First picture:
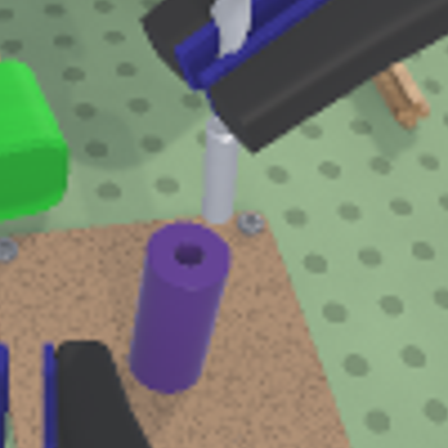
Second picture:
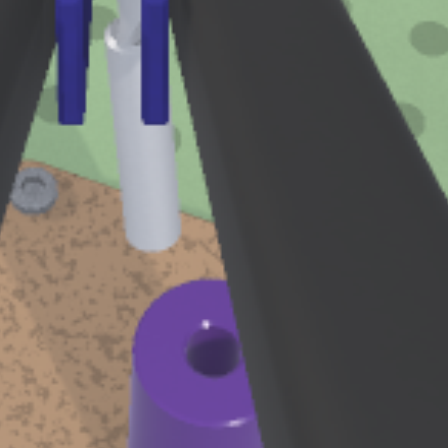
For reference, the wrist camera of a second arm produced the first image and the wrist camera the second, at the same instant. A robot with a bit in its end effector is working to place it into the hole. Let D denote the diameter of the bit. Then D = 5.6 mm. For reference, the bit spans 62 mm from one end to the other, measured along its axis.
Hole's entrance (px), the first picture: (189, 253)
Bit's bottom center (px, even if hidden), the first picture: (217, 212)
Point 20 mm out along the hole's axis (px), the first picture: (203, 185)
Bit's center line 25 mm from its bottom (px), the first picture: (223, 134)
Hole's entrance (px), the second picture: (213, 349)
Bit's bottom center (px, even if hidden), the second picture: (153, 234)
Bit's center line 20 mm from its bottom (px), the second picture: (140, 90)
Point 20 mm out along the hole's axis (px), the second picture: (224, 256)
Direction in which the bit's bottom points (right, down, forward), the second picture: [0.06, 0.81, 0.59]
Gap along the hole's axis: 21 mm
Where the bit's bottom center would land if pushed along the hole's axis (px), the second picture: (147, 330)
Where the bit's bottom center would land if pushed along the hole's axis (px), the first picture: (201, 281)

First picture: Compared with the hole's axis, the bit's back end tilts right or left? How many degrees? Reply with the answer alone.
4° left

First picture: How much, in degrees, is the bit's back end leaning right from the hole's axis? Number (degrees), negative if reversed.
-4

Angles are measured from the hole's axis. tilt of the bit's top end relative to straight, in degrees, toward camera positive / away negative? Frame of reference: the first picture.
+12°

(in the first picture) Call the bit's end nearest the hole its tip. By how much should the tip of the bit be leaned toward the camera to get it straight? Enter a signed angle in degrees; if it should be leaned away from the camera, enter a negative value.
12°

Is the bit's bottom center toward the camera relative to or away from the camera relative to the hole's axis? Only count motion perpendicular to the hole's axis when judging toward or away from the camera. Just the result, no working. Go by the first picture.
Toward
